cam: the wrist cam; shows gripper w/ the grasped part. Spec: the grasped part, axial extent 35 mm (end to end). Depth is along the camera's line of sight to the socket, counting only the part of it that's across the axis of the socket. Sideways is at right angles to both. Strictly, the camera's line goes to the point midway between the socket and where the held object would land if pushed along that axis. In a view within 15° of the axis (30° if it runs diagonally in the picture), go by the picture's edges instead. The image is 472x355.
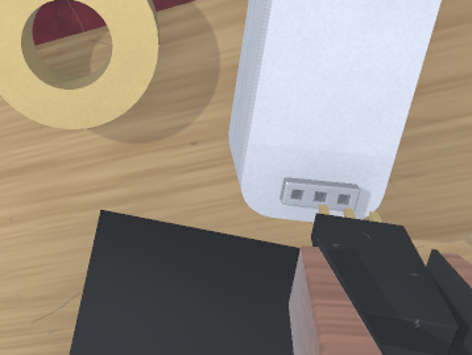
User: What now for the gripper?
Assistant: Tilt the grasped part's tail end 5.1 degrees right and 3.6 degrees away from the camera, pivoting on its tip. Shift the grasped part 3.6 mm left and 2.7 mm toward the camera. Then guide it straight in.
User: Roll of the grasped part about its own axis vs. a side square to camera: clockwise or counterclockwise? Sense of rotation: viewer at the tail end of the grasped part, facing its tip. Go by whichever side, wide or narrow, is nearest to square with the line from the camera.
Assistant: Clockwise
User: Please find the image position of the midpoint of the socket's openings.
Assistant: (321, 197)
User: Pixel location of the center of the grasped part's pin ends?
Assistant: (347, 211)
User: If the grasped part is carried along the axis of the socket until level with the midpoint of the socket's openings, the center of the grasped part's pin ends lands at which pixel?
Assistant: (341, 200)
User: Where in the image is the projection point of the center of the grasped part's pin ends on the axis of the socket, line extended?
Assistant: (326, 208)
